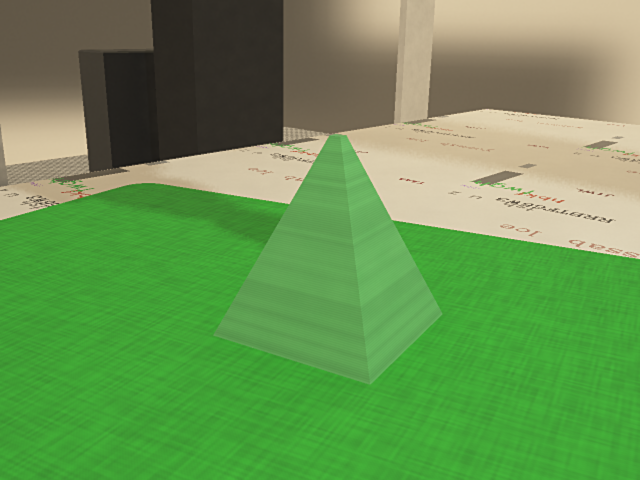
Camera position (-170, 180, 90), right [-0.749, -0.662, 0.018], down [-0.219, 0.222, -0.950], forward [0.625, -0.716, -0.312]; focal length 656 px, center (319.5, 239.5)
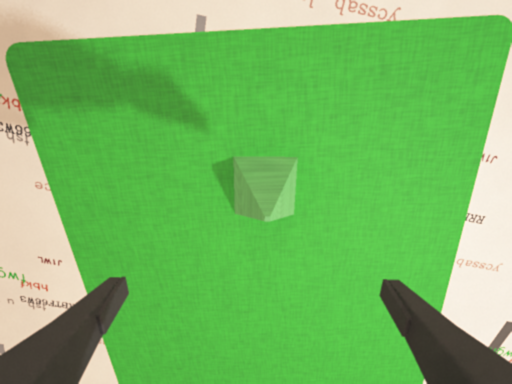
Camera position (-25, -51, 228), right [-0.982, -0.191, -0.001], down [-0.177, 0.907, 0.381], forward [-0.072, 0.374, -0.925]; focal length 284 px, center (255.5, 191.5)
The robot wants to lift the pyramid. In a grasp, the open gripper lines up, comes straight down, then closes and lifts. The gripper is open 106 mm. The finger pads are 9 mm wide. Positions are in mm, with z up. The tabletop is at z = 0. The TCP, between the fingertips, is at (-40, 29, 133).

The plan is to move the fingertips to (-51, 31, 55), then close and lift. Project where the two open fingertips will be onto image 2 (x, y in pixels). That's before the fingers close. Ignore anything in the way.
(192, 210) and (348, 212)

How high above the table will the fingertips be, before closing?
55 mm

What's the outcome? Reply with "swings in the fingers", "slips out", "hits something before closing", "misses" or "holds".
holds
